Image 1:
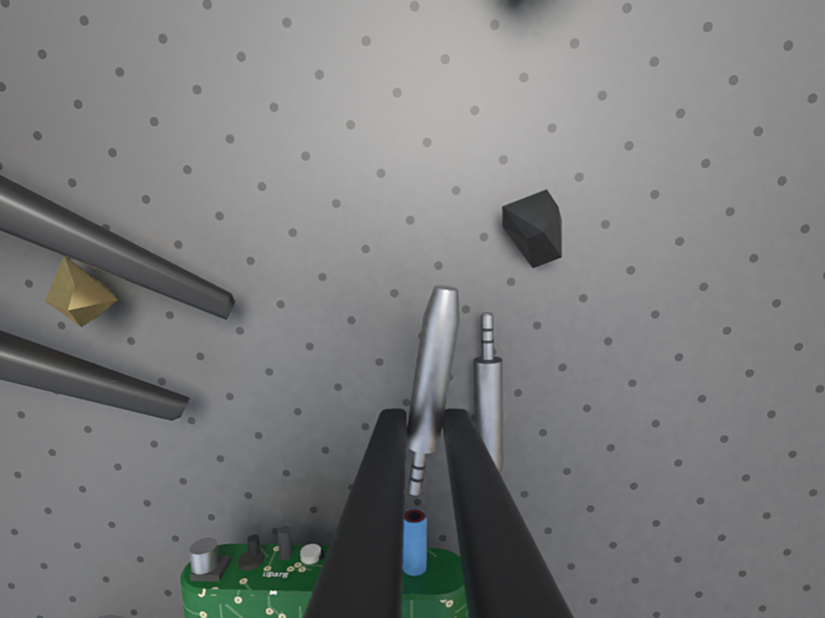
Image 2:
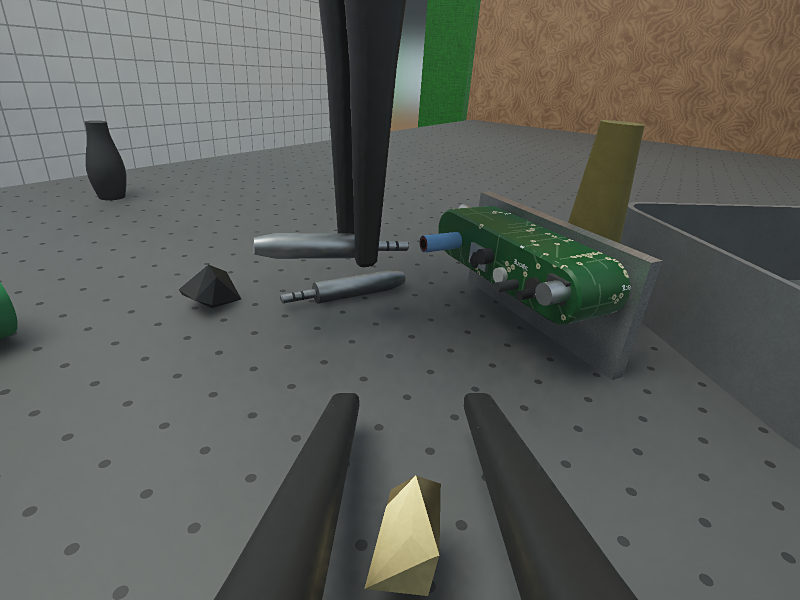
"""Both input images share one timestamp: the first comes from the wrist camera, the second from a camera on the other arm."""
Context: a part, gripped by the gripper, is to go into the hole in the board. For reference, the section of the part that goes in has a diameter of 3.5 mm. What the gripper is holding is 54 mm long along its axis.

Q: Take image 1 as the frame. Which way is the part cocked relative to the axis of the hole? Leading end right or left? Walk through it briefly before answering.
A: Leading end at [414, 492]
50 mm back along its center line: [443, 303]
If it were straight, that would be at [414, 298]
The difference has a component of 29.0 px right
At about 4.34 px/mm, that's 29.0 / 4.34 = 6.7 mm
Its tail end leans asin(6.7 / 50) = 8° that way, so its leading end points left
Answer: left
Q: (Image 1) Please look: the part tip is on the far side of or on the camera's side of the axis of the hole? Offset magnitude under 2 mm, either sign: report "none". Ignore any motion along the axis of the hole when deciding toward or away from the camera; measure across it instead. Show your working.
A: Image 1: leading end at [414, 492], hole at [414, 515]
Image 2: leading end at [407, 246], hole at [423, 244]
Let g be the gap along the axis, d the offset away from image 1's camera, and s the offset to the right in image 1
s ≈ -0.1 mm
In image 1 it looks 5.4 mm out along the axis: 0.82 g + 0.57 d = 5.4
In image 2 it looks 0.0 mm across the axis (down is positive): 0.93 d - 0.36 s = 0.0
Solving: g = 6.6 mm, d = 0.0 mm
Answer: none
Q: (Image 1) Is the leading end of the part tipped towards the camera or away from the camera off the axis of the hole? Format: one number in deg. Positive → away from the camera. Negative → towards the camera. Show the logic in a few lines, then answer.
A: If it were straight, the part would be seen about 58° from end-on
It's seen about 55° from end-on
Its tail end leans 58 - 55 = 3° towards the camera, so its leading end points away from the camera
Answer: 3
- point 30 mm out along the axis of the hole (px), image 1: [414, 405]
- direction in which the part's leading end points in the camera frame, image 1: [-0.13, 0.96, 0.26]
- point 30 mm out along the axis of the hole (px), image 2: [347, 253]
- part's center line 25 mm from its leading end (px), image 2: [340, 246]
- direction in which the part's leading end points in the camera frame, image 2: [0.93, -0.04, 0.35]
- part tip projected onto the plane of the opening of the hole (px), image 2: [423, 244]
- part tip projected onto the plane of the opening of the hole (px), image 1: [414, 515]
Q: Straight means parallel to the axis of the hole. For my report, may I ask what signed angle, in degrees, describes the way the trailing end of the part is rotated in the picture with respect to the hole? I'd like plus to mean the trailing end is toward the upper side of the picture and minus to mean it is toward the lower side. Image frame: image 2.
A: +6°
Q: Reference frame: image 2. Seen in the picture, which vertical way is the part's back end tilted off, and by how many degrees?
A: Up, 6°
